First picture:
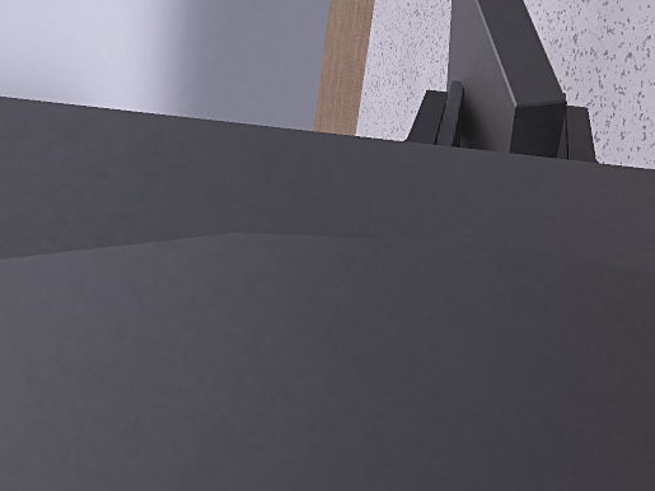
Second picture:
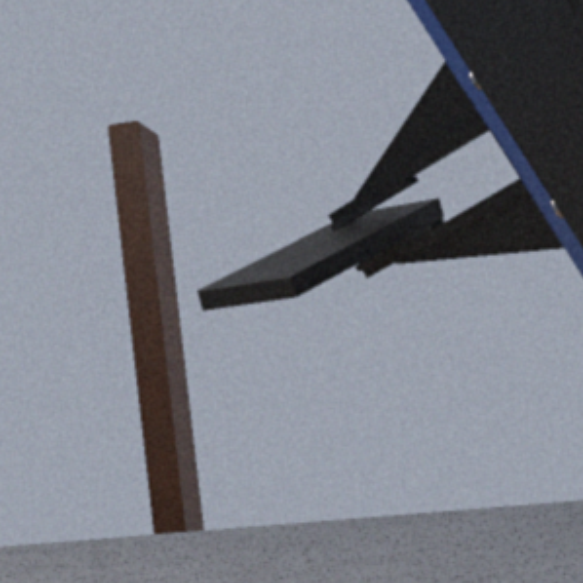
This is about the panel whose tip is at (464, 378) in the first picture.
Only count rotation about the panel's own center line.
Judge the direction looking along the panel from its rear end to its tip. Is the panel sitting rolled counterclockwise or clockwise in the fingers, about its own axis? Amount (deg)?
counterclockwise, 19°
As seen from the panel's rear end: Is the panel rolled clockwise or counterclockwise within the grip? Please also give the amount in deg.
counterclockwise, 19°
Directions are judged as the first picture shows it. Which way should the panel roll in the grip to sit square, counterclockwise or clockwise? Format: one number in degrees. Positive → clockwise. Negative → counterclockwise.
19
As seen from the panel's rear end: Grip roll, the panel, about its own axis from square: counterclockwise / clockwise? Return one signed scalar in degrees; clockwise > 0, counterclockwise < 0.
-19
